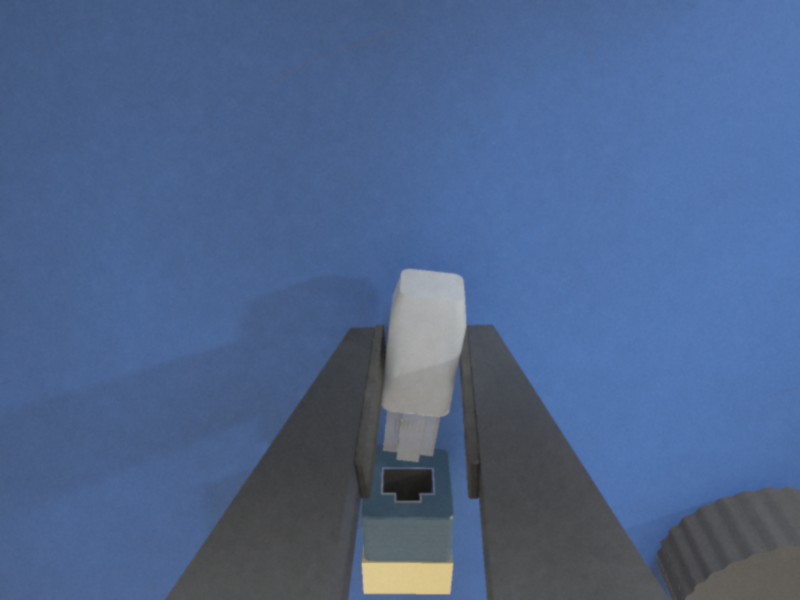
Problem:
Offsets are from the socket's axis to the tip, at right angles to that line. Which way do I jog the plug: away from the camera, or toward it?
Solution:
toward
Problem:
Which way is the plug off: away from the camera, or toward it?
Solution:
away
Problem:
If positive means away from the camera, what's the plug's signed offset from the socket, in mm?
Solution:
+1.7 mm
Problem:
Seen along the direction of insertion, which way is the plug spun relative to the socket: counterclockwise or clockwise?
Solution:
It's spun clockwise.
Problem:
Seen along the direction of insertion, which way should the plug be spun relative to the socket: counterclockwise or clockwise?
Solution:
It should be spun counterclockwise.
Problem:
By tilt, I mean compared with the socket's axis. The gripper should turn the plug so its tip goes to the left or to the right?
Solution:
So the tip goes to the right.
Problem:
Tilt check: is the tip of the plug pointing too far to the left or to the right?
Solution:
left
